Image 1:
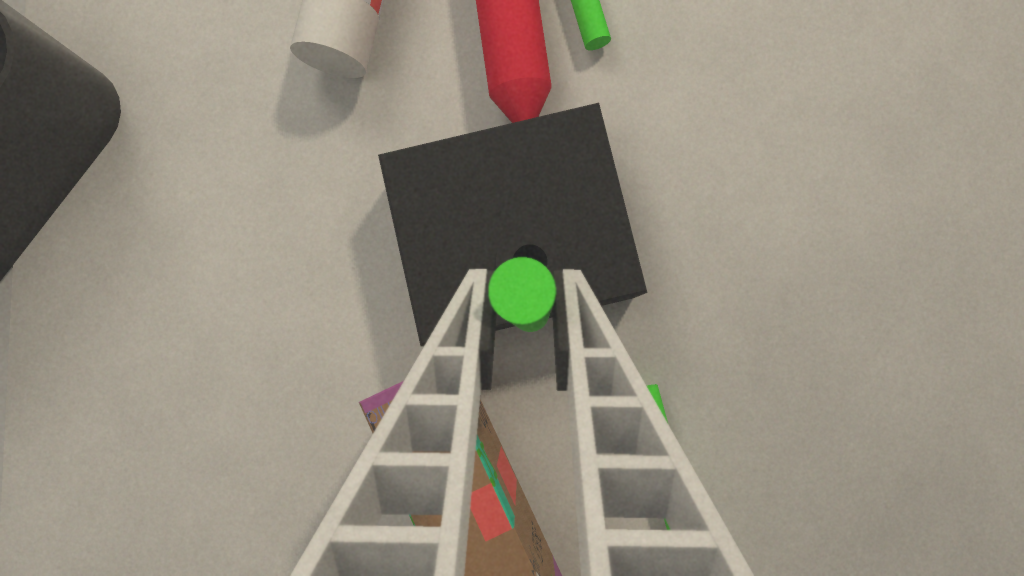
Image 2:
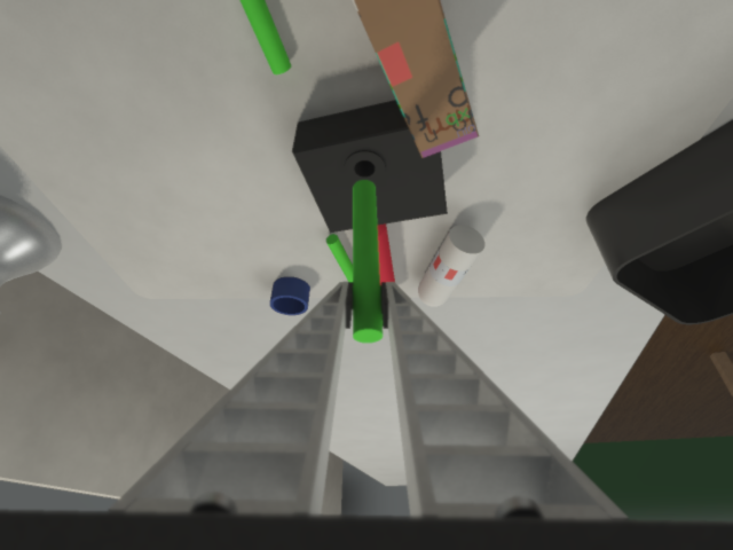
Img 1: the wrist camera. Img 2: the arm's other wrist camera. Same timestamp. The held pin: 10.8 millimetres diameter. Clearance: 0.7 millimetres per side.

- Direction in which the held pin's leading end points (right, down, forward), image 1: [0.05, 0.08, 1.00]
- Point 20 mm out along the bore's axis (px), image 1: [530, 253]
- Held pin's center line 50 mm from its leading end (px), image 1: [526, 301]
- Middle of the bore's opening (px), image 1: [529, 261]
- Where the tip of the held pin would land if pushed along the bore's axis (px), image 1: [529, 318]
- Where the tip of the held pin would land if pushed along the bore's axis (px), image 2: [364, 139]
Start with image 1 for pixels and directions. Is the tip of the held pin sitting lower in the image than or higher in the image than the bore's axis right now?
Lower
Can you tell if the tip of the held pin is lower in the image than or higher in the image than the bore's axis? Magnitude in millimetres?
Lower, 19.5 mm
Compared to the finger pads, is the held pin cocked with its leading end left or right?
Right
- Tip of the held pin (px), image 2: [364, 188]
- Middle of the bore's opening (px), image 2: [364, 168]
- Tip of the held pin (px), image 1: [530, 312]
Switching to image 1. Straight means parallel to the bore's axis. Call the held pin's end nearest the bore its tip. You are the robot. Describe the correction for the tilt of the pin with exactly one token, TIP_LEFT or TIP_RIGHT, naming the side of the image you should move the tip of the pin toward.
TIP_LEFT
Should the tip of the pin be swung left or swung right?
It should be swung left.
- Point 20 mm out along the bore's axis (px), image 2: [364, 192]
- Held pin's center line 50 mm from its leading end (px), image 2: [366, 273]
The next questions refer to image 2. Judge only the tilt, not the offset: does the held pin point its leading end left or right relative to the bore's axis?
Left
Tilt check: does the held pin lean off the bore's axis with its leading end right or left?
Left
